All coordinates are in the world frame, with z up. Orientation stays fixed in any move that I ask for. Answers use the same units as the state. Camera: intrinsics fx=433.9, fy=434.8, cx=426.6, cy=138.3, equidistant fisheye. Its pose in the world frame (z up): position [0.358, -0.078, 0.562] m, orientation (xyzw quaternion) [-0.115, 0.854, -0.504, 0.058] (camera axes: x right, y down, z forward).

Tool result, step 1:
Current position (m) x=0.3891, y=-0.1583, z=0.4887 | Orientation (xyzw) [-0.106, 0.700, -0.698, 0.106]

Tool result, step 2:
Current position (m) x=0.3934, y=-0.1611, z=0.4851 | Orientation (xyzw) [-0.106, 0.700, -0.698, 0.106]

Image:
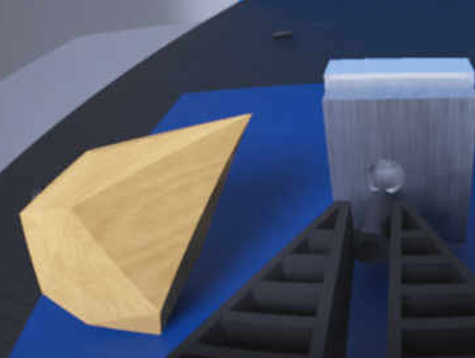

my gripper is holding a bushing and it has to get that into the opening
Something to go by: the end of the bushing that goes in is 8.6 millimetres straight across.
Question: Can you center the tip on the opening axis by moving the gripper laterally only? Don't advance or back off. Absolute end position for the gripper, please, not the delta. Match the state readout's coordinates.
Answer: x=0.3931, y=-0.1612, z=0.4852
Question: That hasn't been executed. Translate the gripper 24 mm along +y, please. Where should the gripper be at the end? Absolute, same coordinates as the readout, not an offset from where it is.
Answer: x=0.3934, y=-0.1371, z=0.4851
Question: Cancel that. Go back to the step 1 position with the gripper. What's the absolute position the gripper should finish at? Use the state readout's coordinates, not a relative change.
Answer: x=0.3891, y=-0.1583, z=0.4887
